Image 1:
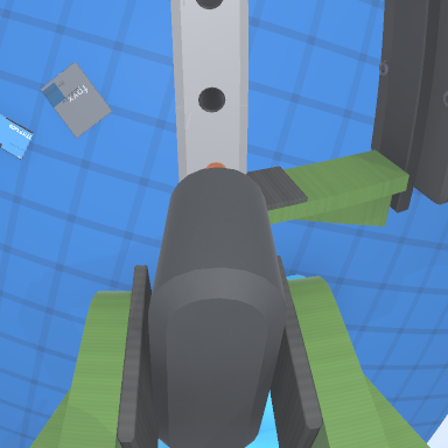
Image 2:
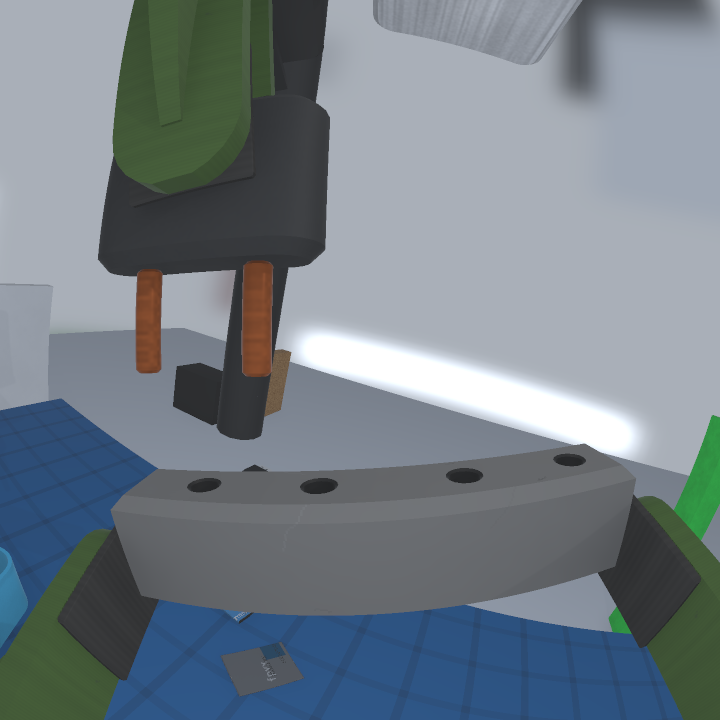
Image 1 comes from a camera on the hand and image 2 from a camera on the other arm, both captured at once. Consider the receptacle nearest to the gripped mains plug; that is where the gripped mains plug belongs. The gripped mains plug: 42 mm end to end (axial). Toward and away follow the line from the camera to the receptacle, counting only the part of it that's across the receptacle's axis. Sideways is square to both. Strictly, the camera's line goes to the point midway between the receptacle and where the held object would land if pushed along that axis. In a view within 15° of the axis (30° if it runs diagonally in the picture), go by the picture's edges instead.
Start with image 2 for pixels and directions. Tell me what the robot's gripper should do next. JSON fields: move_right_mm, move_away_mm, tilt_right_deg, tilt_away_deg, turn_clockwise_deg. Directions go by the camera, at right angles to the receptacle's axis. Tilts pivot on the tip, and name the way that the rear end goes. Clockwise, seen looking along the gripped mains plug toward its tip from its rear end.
{"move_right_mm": 6.9, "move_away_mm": -3.2, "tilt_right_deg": -4, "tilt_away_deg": -1, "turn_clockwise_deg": -2}

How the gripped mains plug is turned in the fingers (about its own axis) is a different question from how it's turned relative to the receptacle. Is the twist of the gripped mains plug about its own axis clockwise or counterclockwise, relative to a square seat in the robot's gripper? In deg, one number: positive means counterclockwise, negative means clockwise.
-4
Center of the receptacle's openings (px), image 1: x=212, y=139
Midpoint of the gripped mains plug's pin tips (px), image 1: x=214, y=215
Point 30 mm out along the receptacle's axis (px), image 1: x=219, y=220
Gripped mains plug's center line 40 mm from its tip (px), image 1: x=211, y=385
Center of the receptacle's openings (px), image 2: x=259, y=486
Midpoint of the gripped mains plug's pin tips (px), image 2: x=199, y=374
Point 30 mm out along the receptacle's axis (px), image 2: x=239, y=289
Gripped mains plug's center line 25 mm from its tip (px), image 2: x=204, y=212
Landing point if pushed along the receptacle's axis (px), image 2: x=215, y=484
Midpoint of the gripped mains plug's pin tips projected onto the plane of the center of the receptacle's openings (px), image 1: x=211, y=169

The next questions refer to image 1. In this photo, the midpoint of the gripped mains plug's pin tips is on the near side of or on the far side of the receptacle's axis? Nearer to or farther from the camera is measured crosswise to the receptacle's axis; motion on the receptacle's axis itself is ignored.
Far side

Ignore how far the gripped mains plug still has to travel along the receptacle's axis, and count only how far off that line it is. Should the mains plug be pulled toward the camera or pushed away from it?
pulled
